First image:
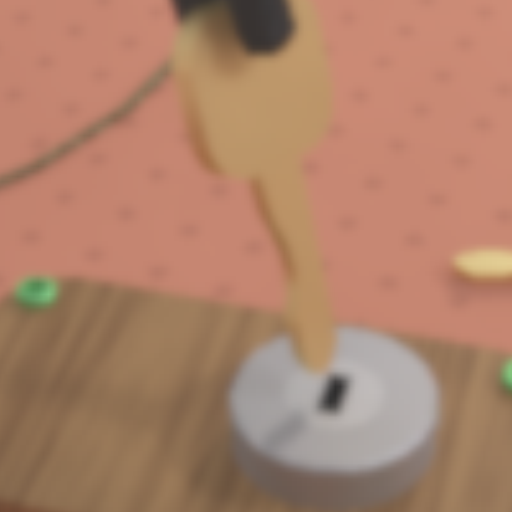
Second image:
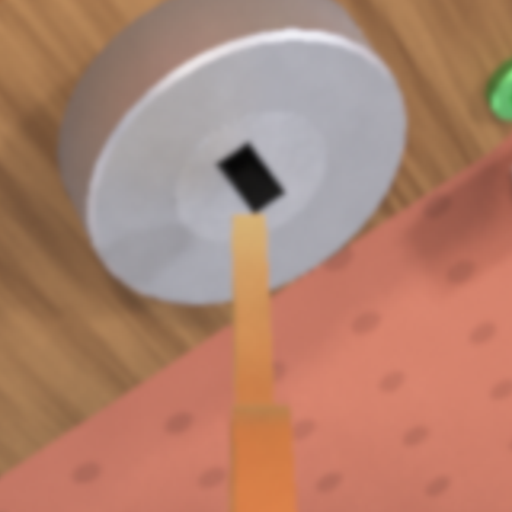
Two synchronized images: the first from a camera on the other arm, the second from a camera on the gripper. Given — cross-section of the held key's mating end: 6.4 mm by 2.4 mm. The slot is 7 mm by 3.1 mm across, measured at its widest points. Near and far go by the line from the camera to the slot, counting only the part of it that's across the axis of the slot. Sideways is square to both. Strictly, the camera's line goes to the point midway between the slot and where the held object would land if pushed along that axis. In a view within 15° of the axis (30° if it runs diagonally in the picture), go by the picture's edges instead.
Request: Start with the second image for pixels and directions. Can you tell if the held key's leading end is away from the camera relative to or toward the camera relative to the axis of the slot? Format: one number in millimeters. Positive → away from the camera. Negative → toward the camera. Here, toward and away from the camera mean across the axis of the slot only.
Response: 0

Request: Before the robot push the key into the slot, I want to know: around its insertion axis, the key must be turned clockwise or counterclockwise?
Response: Counterclockwise

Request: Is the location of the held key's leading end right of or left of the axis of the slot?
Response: Left

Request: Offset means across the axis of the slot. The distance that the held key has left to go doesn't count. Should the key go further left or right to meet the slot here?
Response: right

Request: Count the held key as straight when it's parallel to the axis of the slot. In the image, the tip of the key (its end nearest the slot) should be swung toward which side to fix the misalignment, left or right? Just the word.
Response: left

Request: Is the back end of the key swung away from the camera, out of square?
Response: No

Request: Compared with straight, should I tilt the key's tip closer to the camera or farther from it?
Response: Closer to the camera.

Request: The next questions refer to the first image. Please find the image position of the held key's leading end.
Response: (318, 371)

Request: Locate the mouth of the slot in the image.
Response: (334, 394)

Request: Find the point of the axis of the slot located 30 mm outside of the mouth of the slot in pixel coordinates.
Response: (336, 202)

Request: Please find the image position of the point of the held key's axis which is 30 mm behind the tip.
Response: (268, 141)

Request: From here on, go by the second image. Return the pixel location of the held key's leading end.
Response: (247, 224)

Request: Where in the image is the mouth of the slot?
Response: (251, 178)

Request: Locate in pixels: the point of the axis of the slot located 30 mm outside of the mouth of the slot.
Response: (420, 459)

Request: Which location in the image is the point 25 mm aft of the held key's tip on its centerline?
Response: (255, 455)

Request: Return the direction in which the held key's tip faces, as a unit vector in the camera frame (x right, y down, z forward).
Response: [0.03, -0.66, 0.75]

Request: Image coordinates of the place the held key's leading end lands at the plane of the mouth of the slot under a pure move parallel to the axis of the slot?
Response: (229, 194)

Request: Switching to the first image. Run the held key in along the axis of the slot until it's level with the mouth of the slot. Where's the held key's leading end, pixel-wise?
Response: (318, 392)

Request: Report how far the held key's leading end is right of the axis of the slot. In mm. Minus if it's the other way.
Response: -2

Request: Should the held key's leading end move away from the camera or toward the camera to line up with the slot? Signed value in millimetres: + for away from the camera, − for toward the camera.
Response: 0
